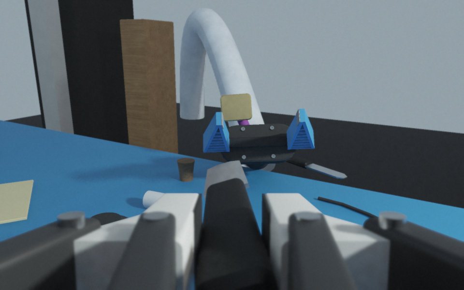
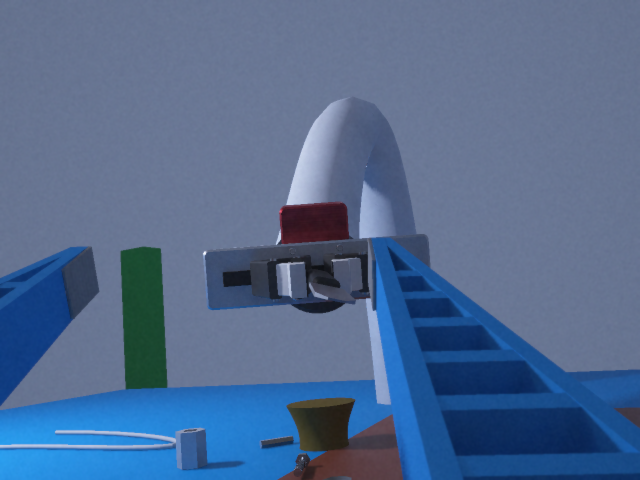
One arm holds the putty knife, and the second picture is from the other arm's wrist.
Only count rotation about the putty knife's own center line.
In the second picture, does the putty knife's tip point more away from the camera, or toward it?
toward
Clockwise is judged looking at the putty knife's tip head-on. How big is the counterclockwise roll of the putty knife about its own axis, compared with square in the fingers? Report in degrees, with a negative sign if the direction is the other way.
-16
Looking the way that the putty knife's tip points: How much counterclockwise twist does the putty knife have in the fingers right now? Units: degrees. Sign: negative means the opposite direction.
16
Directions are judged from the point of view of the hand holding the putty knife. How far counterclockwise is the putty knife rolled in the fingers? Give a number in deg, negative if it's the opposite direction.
16
